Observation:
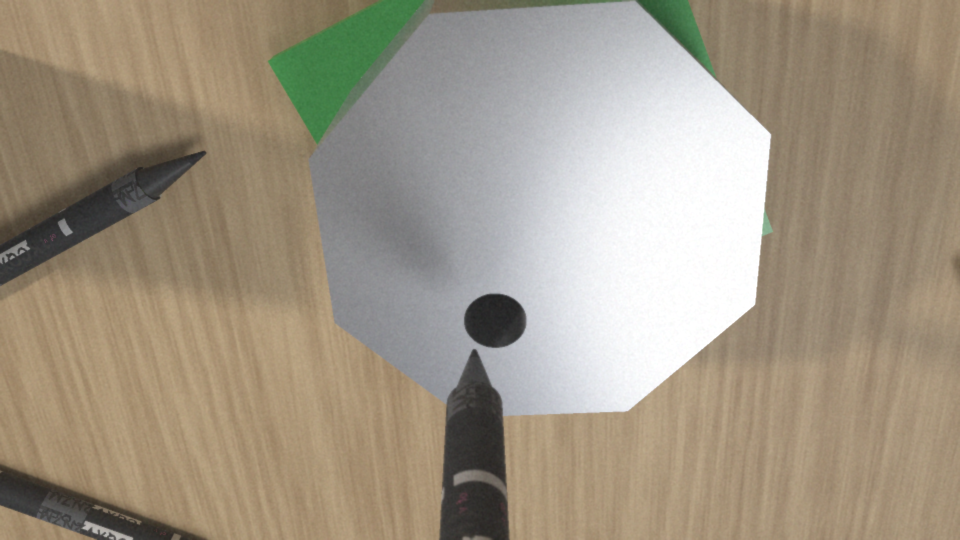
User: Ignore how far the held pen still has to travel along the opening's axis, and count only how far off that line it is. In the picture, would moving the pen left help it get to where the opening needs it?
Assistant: No
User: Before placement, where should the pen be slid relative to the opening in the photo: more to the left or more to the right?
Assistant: It should be slid more to the right.
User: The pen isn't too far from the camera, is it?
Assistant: No, it isn't.
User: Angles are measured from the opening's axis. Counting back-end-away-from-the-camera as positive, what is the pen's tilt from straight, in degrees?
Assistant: -2 degrees
